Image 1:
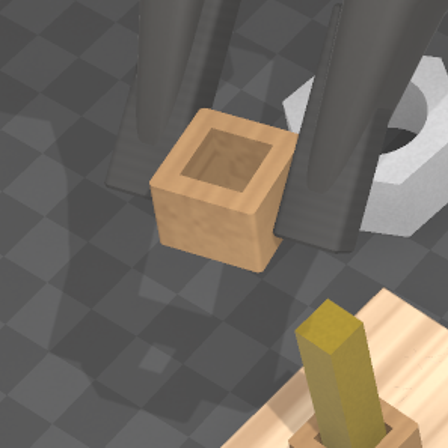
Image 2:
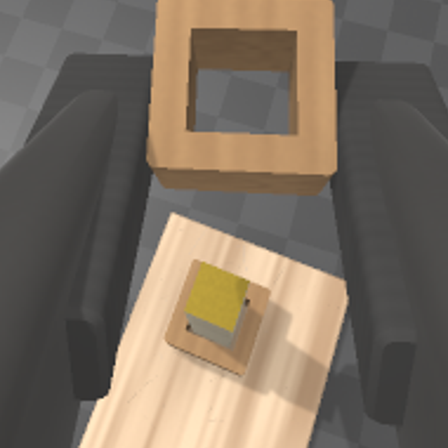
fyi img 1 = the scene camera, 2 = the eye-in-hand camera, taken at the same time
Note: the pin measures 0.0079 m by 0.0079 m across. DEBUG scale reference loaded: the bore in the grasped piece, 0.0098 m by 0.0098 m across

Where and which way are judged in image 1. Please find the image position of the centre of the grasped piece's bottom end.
(235, 219)
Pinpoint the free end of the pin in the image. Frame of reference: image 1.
(328, 326)
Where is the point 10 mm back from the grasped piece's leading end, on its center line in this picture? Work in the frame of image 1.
(228, 173)
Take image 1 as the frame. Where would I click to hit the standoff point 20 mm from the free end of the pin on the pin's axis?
(312, 254)
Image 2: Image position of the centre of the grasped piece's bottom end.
(241, 114)
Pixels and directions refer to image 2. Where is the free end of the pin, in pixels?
(217, 295)
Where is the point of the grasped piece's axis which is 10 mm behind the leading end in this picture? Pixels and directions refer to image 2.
(242, 88)
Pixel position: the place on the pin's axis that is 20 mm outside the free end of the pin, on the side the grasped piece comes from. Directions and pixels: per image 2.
(216, 278)
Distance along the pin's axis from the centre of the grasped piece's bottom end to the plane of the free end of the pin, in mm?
45.5 mm
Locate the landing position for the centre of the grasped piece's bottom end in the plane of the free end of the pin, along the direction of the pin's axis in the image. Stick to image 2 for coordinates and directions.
(234, 208)
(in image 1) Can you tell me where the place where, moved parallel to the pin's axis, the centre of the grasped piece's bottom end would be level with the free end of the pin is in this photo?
(280, 389)
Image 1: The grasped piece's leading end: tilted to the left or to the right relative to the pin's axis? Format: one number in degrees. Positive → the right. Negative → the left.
-4.0
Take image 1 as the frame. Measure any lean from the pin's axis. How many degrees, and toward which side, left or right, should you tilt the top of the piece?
4.0 degrees, left
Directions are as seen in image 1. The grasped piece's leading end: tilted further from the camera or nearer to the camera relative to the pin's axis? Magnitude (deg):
nearer, 3.8°
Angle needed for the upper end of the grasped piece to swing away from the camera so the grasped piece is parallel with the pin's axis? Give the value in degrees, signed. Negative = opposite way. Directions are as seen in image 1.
-3.8
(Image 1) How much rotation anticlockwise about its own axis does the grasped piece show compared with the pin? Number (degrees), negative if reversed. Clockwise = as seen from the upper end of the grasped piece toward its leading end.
18.1
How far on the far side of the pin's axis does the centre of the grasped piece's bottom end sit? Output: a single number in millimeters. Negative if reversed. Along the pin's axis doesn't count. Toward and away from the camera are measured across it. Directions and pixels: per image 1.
-9.6
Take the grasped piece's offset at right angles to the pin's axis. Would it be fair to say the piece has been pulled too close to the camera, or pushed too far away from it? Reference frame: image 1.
pulled
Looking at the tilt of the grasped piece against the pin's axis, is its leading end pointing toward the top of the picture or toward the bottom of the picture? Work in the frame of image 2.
up
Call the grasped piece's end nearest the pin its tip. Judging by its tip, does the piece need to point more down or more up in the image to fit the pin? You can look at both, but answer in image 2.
down
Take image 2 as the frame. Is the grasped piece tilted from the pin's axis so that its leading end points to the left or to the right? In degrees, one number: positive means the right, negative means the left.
1.4
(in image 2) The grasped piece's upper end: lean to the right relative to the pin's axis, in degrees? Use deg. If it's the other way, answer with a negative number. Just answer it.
-1.4
